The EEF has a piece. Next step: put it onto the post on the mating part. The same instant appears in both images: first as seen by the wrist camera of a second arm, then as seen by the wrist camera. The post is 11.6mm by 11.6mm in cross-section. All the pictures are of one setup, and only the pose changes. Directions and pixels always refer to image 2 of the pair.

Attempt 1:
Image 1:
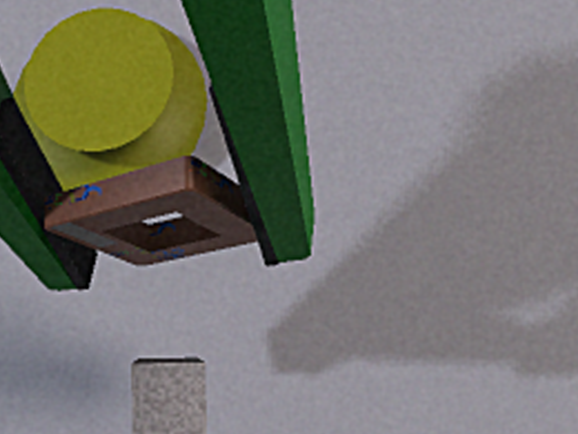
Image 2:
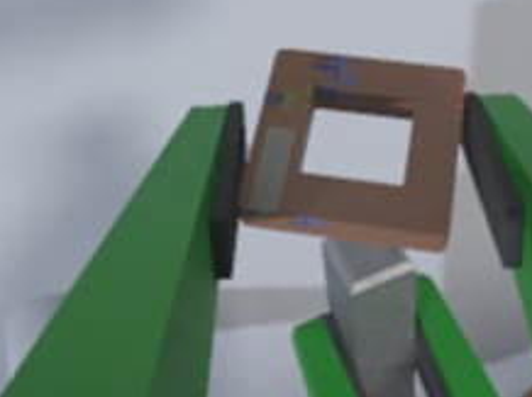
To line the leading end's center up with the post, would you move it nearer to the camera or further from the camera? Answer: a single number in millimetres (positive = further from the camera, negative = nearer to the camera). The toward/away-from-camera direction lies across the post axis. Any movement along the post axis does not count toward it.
-1.0
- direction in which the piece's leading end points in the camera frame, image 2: [0.03, 0.61, 0.79]

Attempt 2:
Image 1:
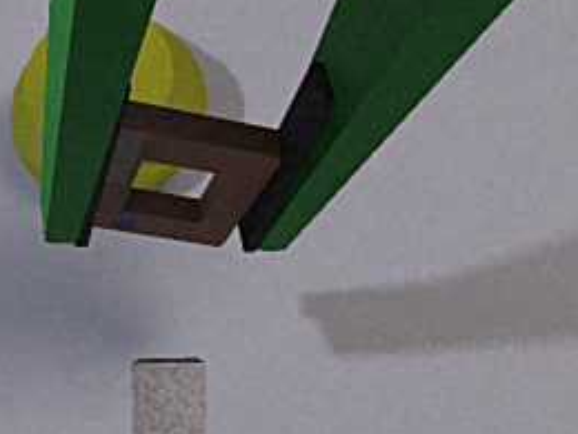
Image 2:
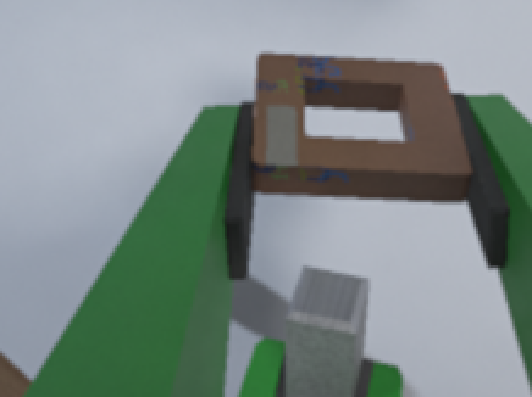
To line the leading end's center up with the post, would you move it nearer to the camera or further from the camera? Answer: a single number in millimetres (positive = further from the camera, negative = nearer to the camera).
-3.2
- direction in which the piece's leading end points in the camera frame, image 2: [-0.09, 0.84, 0.54]
